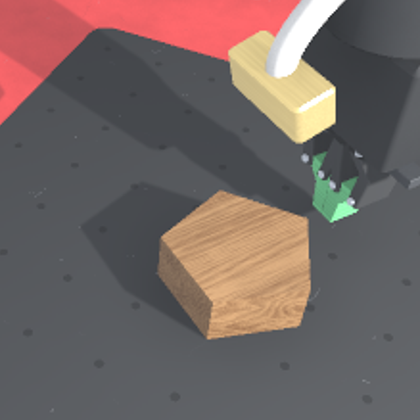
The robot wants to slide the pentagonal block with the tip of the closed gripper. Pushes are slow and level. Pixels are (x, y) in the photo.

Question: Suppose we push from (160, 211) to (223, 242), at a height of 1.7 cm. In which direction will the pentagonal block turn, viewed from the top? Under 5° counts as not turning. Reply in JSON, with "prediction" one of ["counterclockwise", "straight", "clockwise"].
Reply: {"prediction": "clockwise"}
